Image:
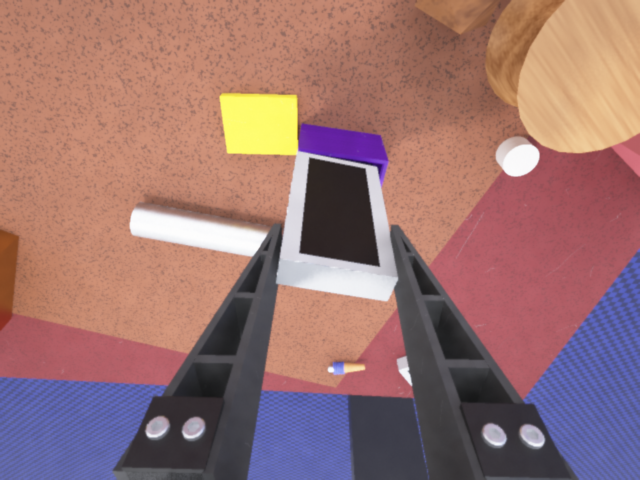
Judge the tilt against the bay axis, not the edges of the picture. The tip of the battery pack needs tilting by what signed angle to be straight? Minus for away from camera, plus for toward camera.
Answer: -2°

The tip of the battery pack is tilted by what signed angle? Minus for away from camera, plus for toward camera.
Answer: +2°

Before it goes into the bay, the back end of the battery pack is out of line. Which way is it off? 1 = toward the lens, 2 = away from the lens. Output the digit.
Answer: 2

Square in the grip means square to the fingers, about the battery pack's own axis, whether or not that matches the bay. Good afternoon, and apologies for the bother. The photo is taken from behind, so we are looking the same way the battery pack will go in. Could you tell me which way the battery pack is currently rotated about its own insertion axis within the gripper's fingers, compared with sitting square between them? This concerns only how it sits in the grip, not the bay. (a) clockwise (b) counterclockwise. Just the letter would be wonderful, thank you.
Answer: a

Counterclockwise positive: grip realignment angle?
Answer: +12°

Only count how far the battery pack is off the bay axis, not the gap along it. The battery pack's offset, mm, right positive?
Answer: -3.7 mm

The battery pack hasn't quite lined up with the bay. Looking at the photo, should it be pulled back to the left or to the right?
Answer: It should be pulled back to the right.

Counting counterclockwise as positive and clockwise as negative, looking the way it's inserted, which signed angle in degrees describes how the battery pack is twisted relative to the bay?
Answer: -3°

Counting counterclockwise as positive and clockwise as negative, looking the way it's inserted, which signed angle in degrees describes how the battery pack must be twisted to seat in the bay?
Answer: 3°

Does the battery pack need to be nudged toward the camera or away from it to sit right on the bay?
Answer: Away from it

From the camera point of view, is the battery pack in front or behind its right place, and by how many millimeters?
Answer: In front, 3.2 mm

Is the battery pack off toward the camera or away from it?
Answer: toward
